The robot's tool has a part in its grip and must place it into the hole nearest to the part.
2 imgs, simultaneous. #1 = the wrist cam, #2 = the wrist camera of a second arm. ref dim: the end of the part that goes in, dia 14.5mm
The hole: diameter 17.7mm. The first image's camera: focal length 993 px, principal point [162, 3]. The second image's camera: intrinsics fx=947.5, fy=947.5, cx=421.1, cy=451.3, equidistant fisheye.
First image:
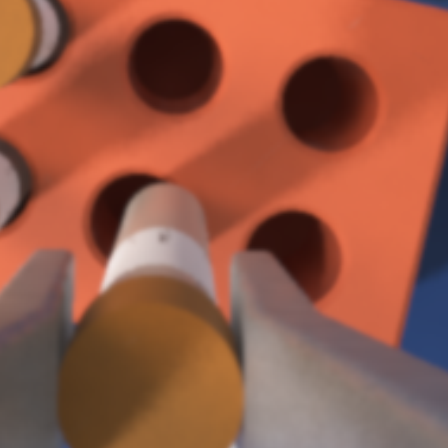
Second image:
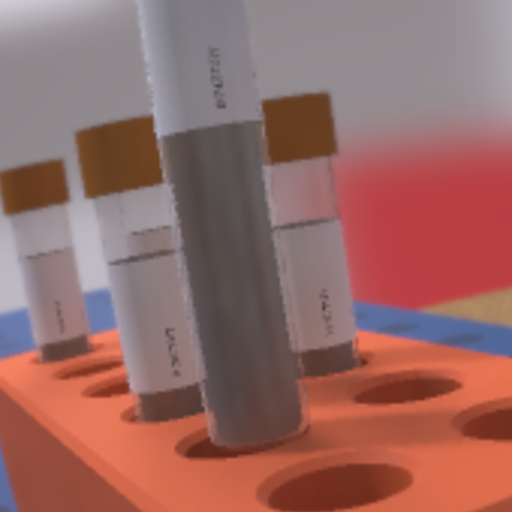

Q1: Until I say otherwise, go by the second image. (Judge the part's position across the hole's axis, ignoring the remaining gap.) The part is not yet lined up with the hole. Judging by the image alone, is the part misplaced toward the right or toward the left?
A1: Toward the right

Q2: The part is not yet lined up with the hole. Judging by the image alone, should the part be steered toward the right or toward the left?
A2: Toward the left

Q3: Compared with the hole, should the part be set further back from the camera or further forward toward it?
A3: Further back

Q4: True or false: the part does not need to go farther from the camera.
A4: False
